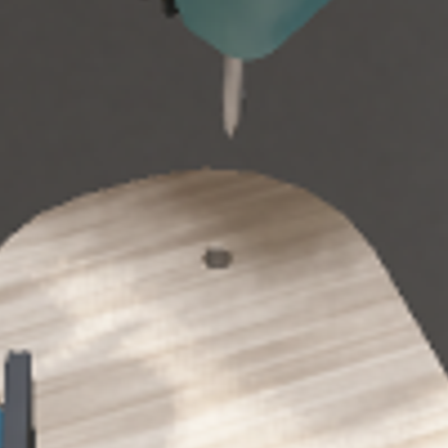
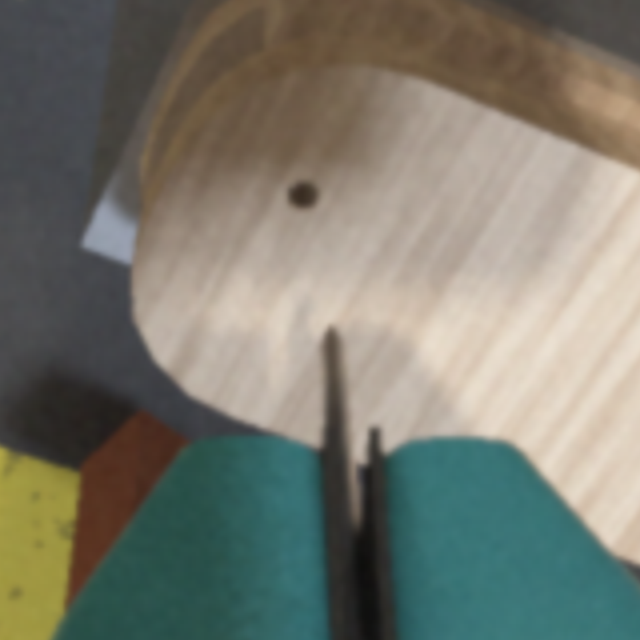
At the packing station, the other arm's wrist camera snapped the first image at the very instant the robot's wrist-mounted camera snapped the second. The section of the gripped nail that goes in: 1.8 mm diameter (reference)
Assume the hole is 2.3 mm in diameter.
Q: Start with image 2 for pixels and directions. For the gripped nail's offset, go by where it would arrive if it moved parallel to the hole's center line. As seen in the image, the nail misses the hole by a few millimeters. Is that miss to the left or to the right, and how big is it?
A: To the right, 1.3 mm

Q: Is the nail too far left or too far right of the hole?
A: right

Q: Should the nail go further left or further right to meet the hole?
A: left

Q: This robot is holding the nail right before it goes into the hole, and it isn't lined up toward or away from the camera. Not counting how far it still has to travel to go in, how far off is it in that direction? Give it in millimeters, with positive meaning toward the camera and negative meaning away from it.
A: -1.1 mm

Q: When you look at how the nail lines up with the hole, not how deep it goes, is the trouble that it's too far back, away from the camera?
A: Yes
